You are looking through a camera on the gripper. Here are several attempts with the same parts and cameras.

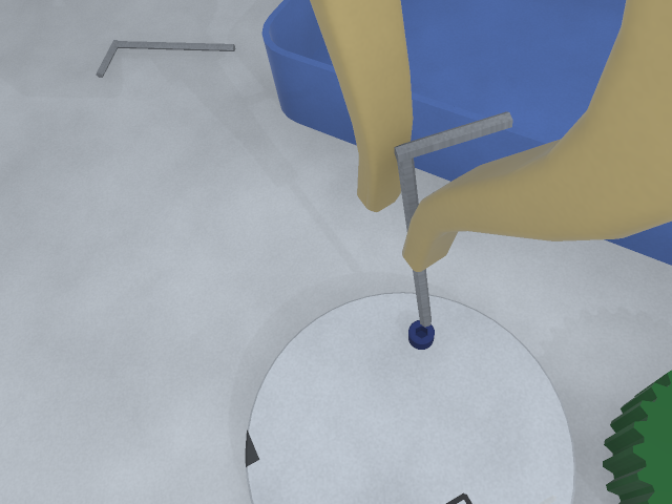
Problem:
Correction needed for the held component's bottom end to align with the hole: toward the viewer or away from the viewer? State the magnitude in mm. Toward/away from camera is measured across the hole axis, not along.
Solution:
0.6 mm away
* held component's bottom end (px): [426, 322]
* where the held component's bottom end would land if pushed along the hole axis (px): [424, 333]
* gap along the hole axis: 7.9 mm

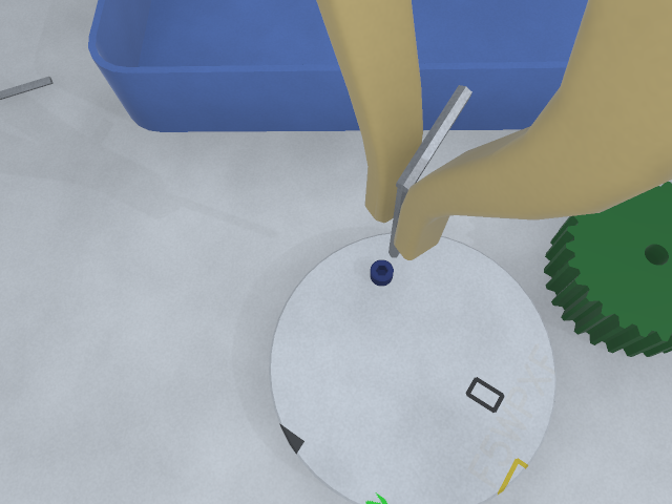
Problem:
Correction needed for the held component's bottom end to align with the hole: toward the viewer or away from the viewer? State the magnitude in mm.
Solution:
0.4 mm away
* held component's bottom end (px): [394, 252]
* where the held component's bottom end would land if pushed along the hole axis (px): [391, 272]
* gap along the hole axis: 15.5 mm

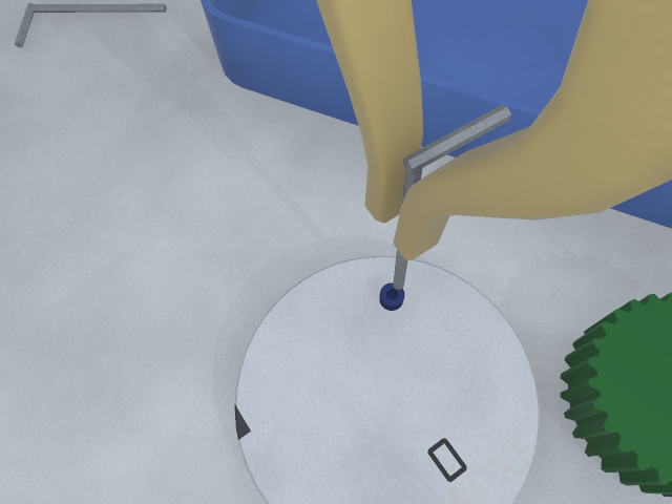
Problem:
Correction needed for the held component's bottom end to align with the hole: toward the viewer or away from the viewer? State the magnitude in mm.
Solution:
0.5 mm away
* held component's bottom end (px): [398, 285]
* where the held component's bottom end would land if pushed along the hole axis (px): [396, 296]
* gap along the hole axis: 9.3 mm
